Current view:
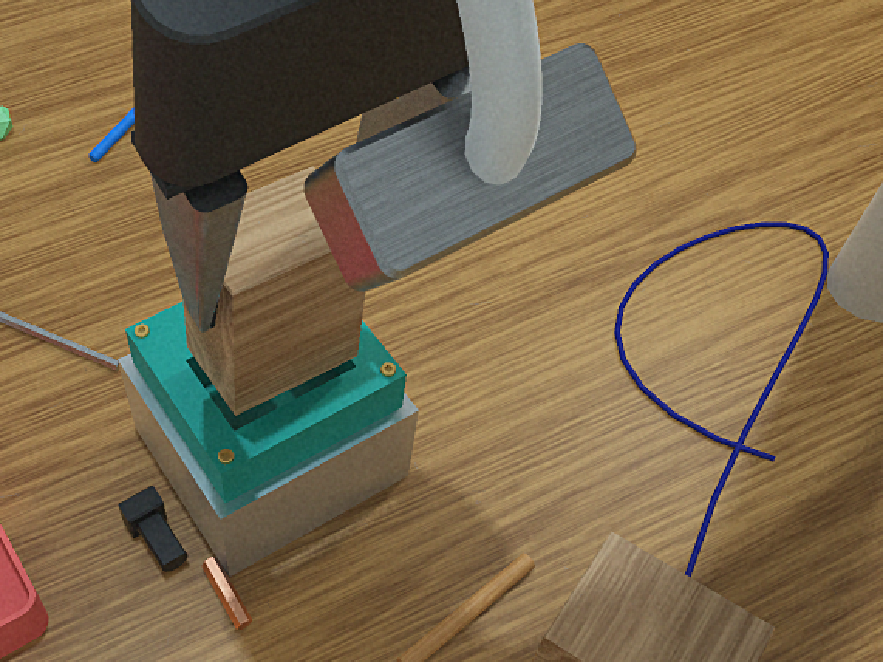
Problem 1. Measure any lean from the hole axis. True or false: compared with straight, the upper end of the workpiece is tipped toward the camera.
False
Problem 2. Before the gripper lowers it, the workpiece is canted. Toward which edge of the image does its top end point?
Right
